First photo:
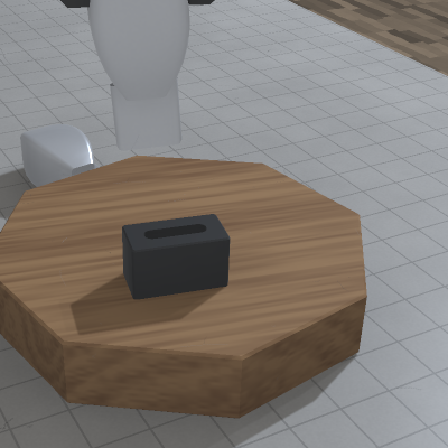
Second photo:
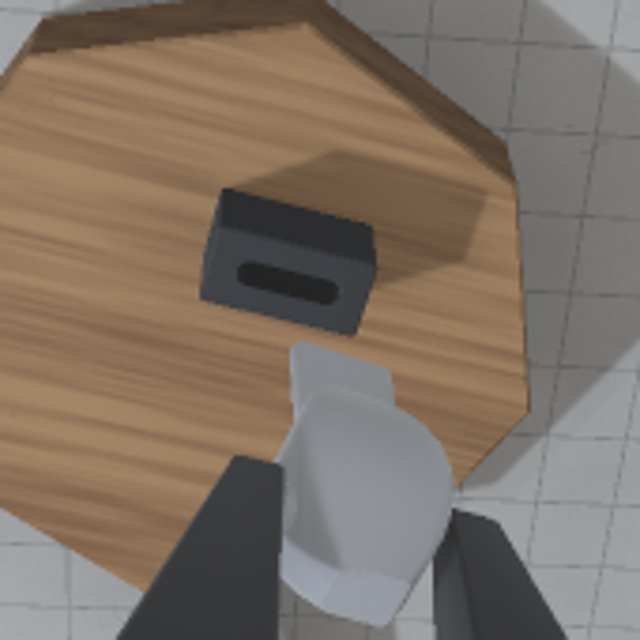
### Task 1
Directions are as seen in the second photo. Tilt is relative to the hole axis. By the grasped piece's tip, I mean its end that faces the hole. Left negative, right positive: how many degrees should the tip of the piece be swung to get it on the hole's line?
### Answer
2°
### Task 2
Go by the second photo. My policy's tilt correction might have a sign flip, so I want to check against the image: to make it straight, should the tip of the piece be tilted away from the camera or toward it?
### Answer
The tip should be tilted away from the camera.
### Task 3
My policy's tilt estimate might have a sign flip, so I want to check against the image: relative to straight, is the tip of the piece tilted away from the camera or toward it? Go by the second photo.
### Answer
The tip is tilted toward the camera.
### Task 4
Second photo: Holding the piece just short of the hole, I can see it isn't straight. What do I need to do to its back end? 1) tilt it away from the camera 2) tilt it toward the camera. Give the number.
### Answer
2
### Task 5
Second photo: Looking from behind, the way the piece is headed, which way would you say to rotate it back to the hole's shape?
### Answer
Counterclockwise.
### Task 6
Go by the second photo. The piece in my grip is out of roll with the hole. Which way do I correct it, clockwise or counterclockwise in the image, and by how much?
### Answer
Counterclockwise, by 7°.
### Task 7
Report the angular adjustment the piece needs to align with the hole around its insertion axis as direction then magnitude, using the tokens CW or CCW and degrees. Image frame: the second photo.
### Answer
CCW 7
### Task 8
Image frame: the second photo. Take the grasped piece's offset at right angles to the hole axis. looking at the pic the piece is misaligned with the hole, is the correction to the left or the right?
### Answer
to the left
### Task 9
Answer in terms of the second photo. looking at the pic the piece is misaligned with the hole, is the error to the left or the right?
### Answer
to the right
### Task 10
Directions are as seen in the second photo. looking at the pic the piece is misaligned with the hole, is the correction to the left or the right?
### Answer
to the left
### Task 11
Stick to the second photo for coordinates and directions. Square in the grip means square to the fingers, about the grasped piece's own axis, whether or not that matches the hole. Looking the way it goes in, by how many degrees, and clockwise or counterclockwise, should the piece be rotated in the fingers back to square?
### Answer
It should be rotated 7° counterclockwise back to square.
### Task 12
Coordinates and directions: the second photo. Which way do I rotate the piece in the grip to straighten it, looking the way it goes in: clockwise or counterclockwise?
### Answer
counterclockwise
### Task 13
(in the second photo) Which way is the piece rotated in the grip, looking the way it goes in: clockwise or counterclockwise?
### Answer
clockwise
